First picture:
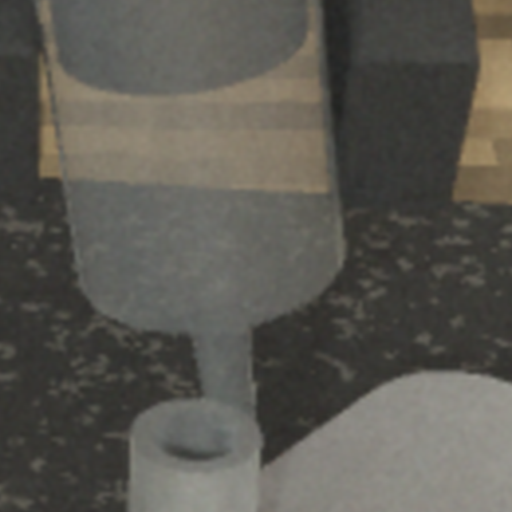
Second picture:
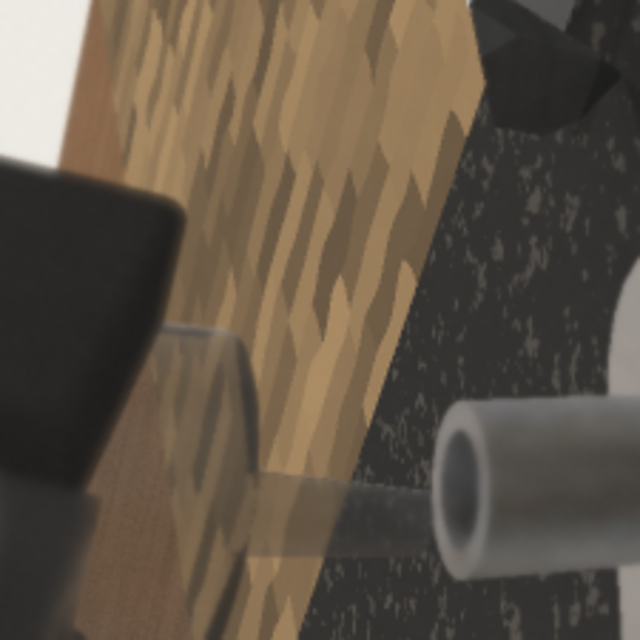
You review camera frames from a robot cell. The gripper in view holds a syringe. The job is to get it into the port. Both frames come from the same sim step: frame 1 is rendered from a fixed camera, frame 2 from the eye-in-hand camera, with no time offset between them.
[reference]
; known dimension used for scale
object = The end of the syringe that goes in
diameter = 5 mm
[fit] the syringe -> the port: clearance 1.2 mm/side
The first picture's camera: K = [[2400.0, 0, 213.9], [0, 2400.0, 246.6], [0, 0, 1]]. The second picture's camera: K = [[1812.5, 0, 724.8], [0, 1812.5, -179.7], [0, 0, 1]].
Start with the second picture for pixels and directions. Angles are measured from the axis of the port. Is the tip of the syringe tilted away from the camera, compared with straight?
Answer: Yes

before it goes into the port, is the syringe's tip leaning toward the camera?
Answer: no

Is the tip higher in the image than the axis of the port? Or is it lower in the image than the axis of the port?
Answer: Lower

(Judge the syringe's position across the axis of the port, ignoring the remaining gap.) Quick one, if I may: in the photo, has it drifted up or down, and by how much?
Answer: Down, 2 mm

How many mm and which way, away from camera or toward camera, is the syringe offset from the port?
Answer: 2 mm away from the camera.
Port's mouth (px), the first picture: (196,434)
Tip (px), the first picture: (231,416)
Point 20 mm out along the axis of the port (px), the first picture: (205,227)
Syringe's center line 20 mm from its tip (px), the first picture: (204,210)
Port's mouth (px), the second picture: (459,489)
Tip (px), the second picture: (421,523)
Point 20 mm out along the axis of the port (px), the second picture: (147,508)
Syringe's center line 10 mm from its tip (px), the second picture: (276,514)
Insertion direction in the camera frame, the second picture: [0.88, 0.11, 0.45]
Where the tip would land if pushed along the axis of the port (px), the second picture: (449,521)
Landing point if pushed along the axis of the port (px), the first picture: (230,435)

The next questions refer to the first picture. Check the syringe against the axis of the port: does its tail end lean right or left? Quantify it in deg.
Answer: Left, 9°

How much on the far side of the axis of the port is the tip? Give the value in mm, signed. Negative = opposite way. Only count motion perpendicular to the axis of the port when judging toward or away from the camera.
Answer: 0
